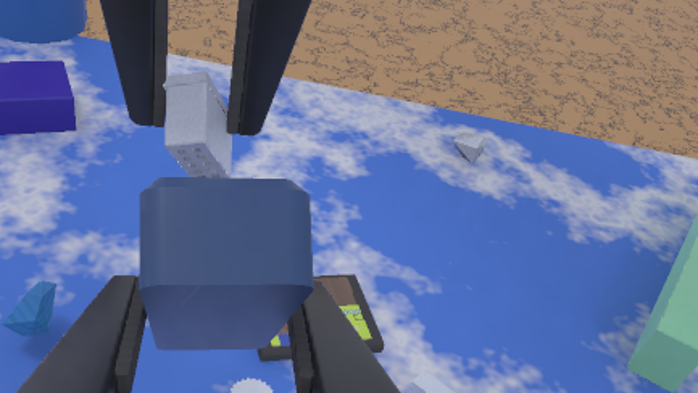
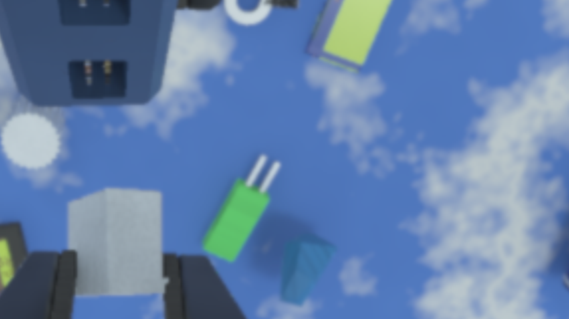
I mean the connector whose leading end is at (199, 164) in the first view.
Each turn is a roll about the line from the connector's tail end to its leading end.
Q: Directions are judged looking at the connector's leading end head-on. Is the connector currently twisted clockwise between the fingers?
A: no
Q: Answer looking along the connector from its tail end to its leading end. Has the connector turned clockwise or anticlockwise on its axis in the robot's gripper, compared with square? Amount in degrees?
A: clockwise, 21.6°
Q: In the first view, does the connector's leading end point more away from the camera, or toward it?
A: toward
